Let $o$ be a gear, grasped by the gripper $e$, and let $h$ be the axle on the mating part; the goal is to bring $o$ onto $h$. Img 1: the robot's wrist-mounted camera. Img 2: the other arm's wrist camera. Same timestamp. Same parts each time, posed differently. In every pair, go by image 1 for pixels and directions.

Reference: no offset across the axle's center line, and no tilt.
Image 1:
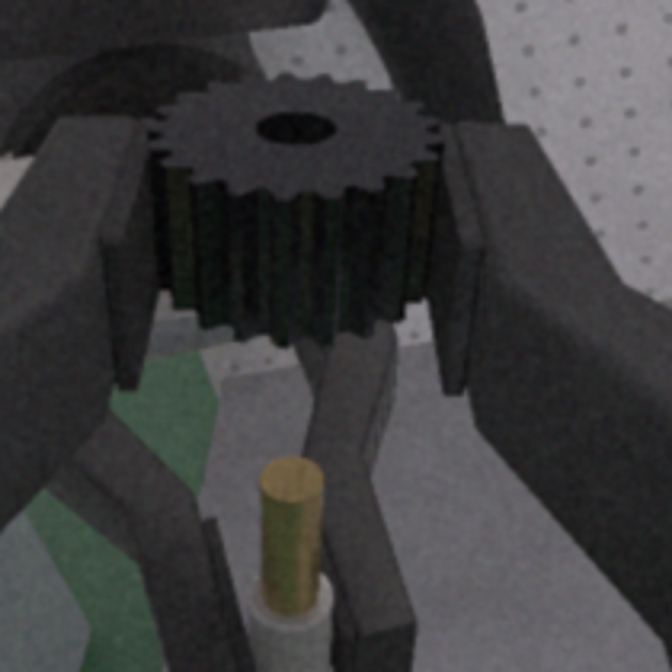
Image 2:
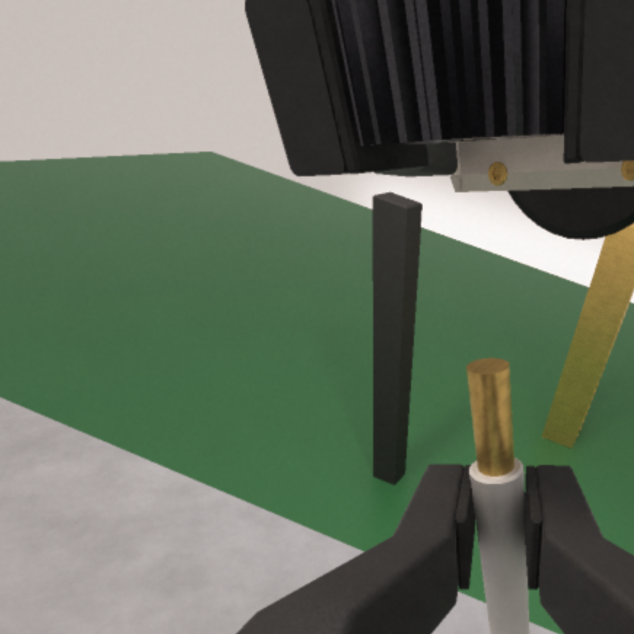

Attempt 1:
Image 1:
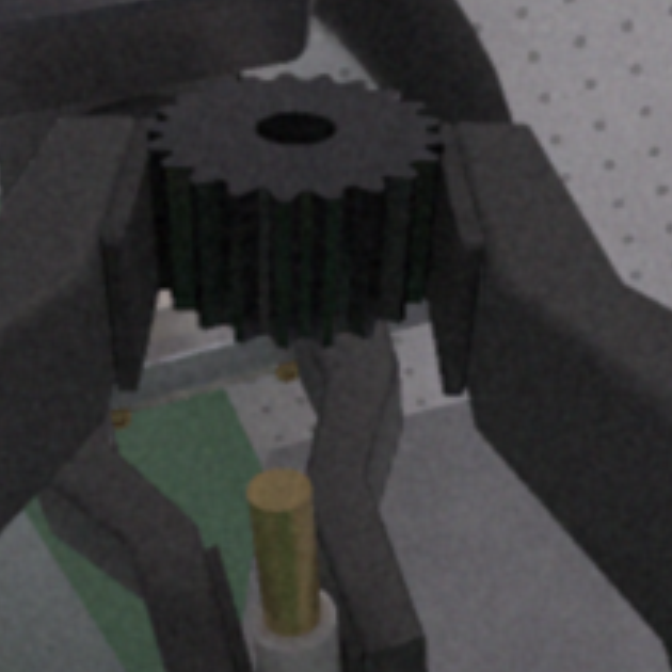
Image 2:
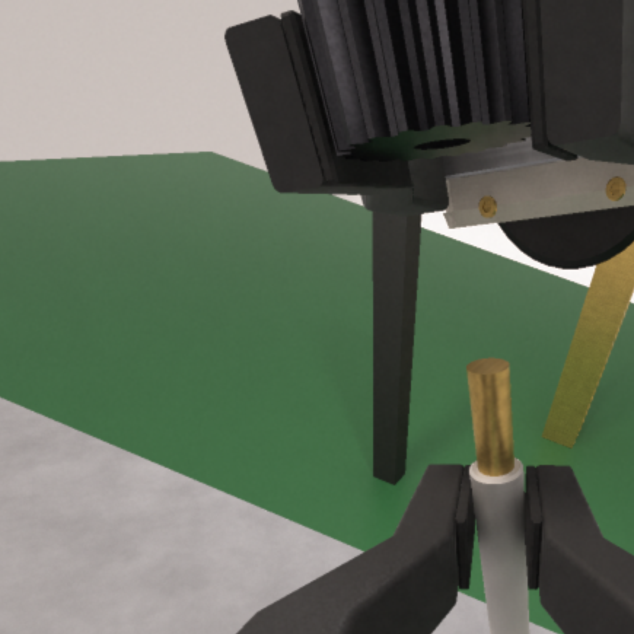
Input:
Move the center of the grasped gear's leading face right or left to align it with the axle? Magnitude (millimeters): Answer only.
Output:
4.0 mm left

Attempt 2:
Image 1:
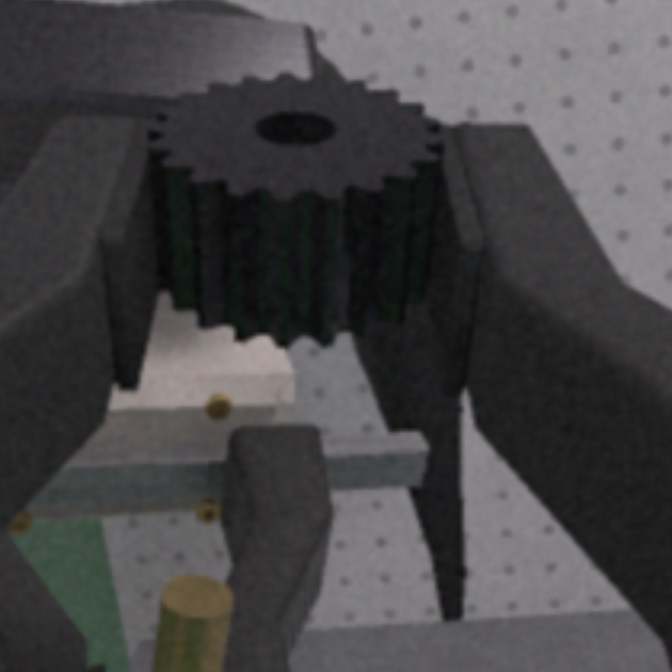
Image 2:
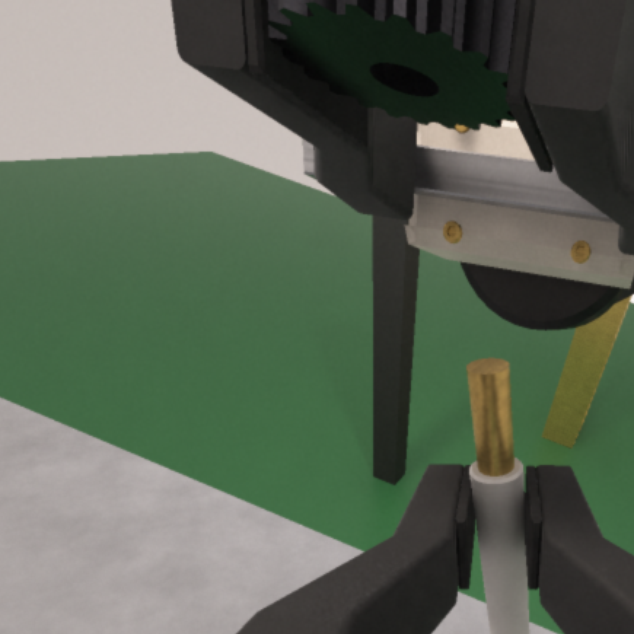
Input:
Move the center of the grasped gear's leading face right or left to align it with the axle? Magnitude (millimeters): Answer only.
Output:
4.8 mm left

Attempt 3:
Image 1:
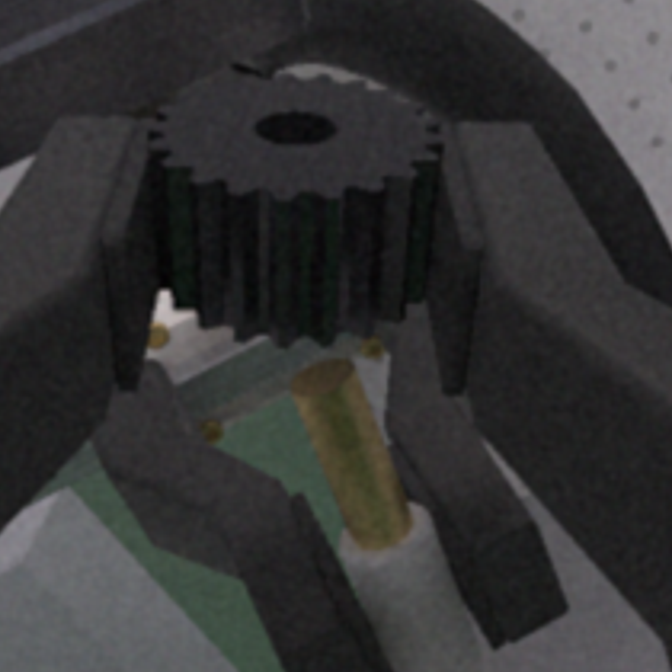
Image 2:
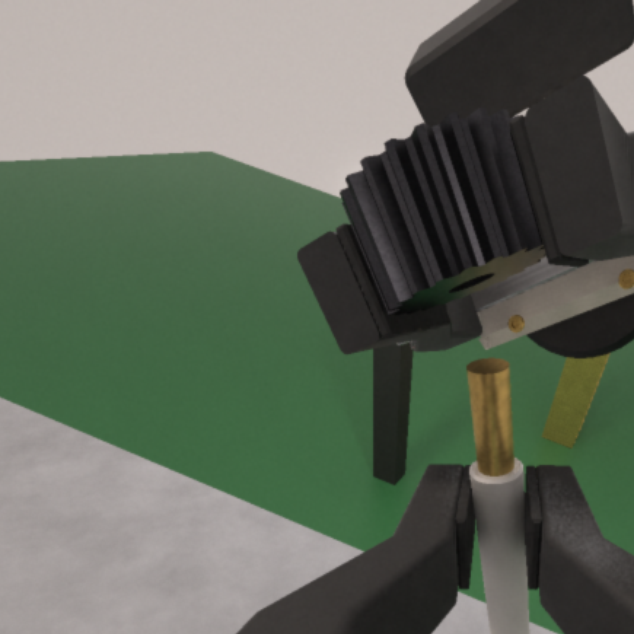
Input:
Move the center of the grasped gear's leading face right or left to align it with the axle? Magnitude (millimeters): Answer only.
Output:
1.5 mm left

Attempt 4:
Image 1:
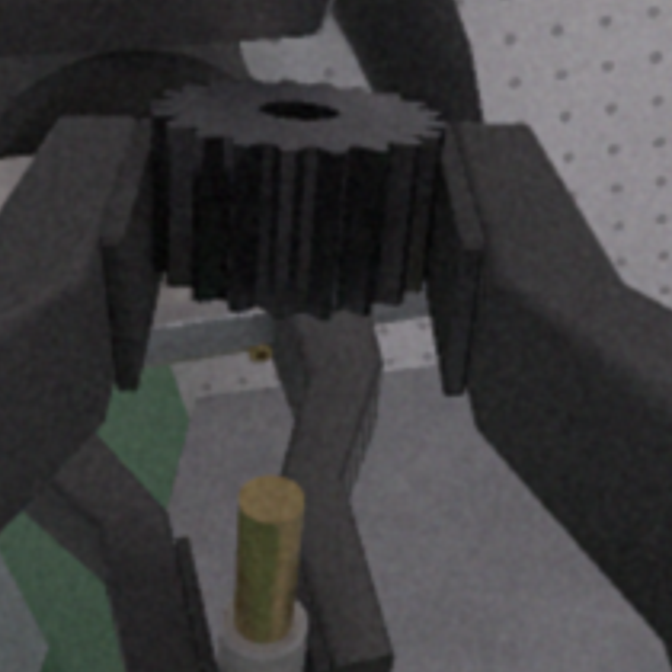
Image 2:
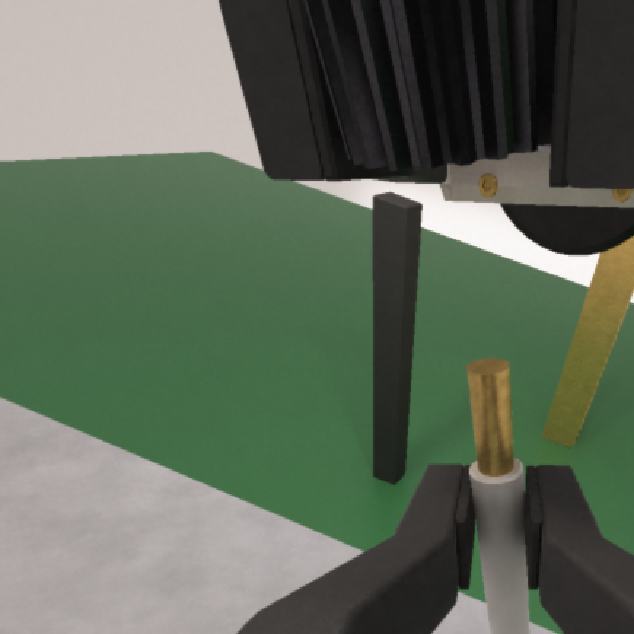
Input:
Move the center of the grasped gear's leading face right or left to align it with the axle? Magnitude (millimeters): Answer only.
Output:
0.2 mm left

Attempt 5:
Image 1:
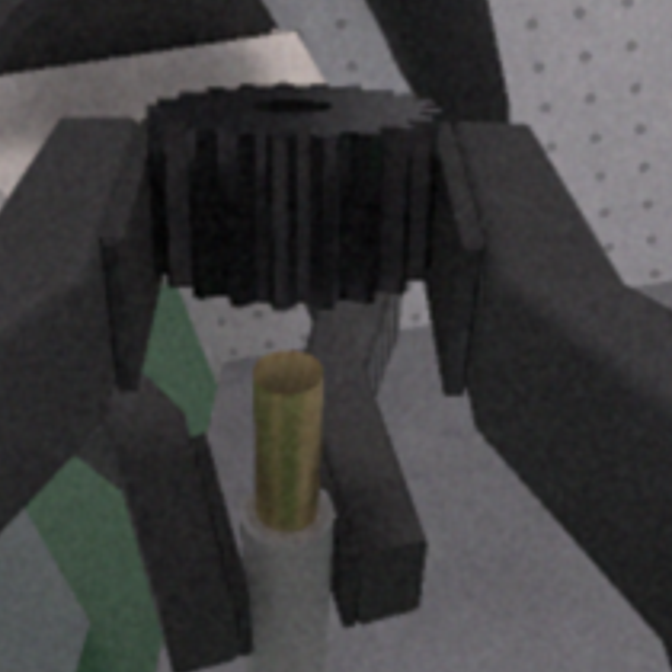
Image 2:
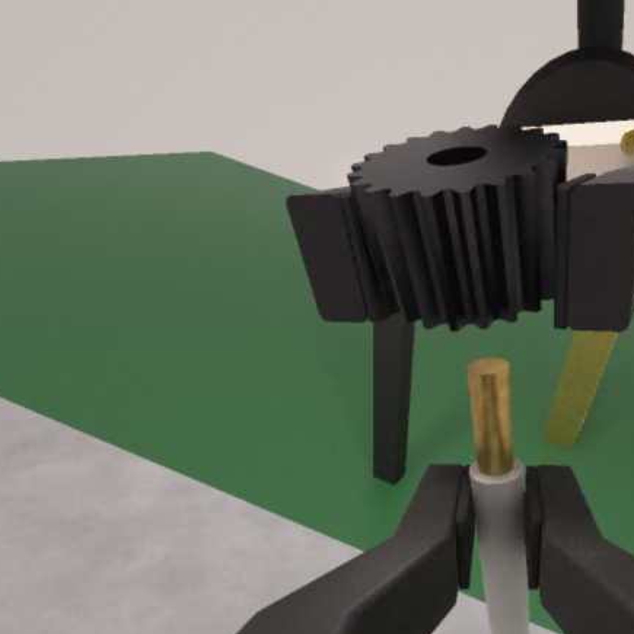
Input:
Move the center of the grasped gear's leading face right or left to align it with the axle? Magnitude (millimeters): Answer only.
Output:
0.3 mm left
